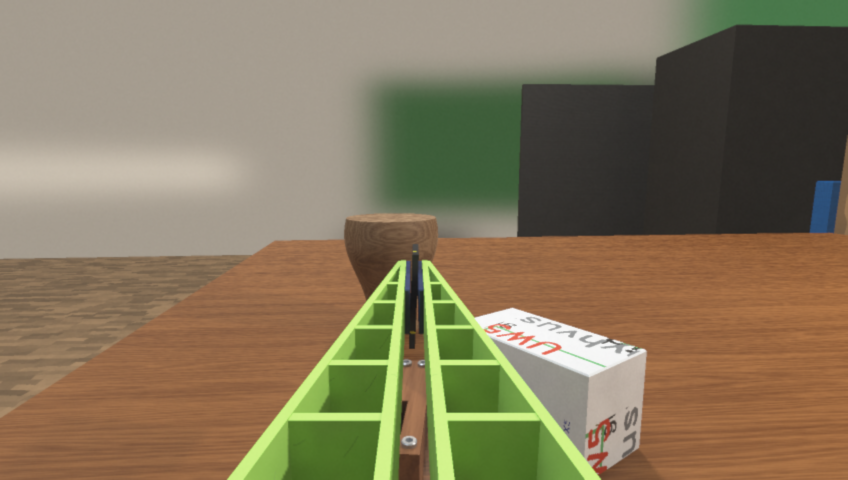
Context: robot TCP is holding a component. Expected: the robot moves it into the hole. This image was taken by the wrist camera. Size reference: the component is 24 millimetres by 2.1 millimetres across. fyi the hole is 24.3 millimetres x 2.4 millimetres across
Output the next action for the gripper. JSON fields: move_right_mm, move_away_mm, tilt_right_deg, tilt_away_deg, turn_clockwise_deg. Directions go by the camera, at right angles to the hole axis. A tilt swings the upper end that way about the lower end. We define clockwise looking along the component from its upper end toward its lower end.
{"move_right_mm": -4.2, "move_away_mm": 6.4, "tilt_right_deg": -2, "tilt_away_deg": -1, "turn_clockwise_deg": 5}
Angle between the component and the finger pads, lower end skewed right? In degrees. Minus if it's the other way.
-2.2
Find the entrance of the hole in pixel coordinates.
[401, 416]
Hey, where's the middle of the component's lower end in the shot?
[412, 337]
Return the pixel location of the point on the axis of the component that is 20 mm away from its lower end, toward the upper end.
[414, 282]
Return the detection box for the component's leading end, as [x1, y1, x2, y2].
[408, 326, 415, 349]
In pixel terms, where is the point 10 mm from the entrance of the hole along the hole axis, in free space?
[401, 391]
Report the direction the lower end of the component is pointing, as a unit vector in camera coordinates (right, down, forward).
[-0.04, 0.99, 0.13]
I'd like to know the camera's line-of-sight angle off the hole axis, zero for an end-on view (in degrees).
60.2
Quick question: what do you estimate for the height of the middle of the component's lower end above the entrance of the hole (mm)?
34.1
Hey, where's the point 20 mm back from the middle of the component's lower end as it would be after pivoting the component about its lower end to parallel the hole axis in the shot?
[411, 282]
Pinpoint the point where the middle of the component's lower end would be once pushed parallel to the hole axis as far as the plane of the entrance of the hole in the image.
[412, 425]
